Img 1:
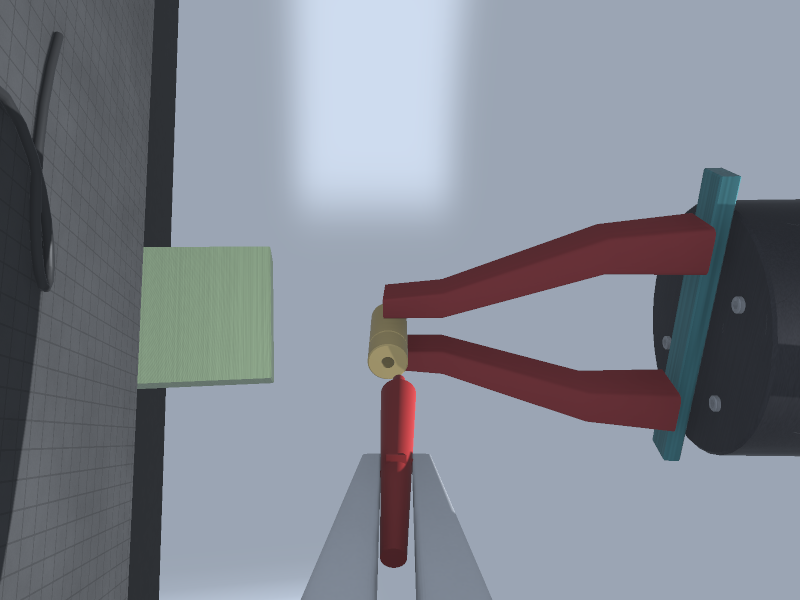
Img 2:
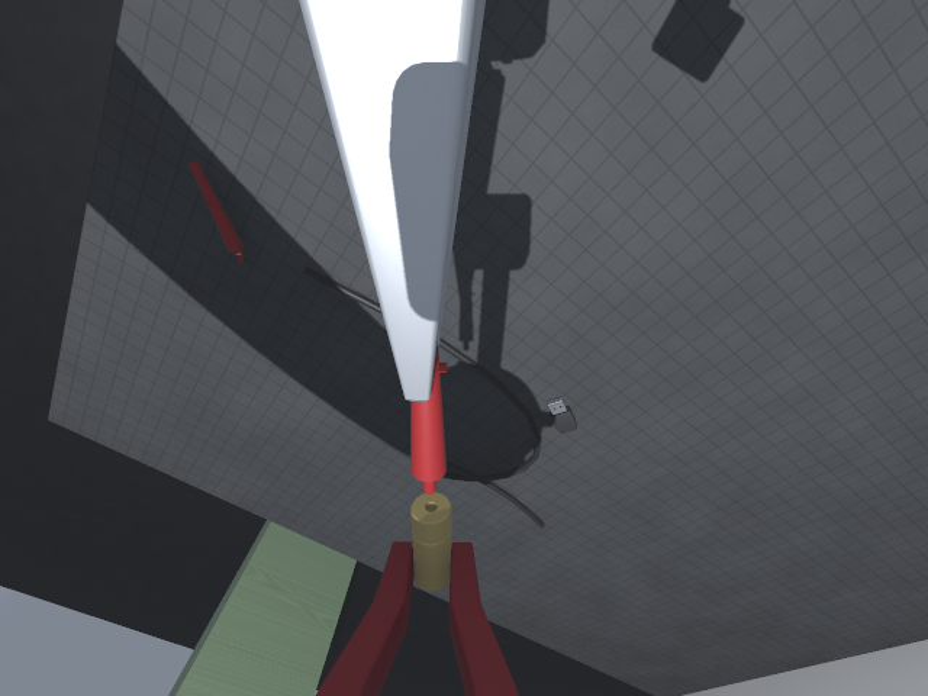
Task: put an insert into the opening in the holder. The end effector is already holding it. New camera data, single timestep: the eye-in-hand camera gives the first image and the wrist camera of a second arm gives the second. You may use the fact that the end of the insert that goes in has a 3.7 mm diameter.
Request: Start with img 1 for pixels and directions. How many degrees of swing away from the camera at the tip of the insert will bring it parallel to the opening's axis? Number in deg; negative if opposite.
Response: 1
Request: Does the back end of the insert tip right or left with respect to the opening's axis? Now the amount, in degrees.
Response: left, 1 deg
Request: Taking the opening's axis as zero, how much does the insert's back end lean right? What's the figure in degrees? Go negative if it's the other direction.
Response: -1
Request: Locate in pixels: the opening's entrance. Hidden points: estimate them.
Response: [387, 362]
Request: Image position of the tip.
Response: [398, 379]
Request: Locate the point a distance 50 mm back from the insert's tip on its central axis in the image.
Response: [395, 509]
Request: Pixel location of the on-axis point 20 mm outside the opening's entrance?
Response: [386, 400]
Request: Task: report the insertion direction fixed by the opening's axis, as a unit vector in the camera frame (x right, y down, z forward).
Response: [0.00, -0.41, 0.91]
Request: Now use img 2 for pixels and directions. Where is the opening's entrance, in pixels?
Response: [431, 506]
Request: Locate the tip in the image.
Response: [429, 490]
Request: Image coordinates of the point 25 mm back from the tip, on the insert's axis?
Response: [427, 415]
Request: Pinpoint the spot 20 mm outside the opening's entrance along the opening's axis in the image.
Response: [429, 453]
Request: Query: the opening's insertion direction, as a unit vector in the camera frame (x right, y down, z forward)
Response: [-0.01, 0.92, 0.40]
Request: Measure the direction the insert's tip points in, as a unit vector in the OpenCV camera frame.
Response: [-0.01, 0.92, 0.38]
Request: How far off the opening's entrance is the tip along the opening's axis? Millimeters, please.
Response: 10 mm
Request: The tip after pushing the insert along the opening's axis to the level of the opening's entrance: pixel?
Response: [430, 515]
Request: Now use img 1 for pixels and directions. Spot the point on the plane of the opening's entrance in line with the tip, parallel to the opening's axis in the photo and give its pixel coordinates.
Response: [398, 361]
